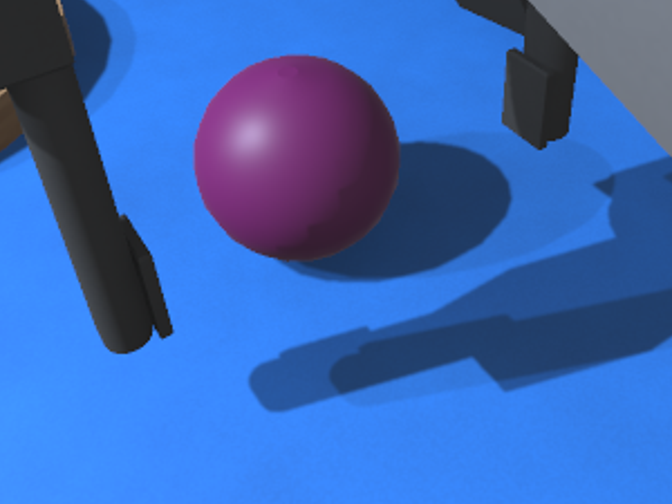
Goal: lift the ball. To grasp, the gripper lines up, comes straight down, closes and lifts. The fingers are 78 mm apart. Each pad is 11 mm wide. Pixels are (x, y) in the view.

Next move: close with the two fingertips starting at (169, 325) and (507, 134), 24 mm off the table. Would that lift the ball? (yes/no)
no
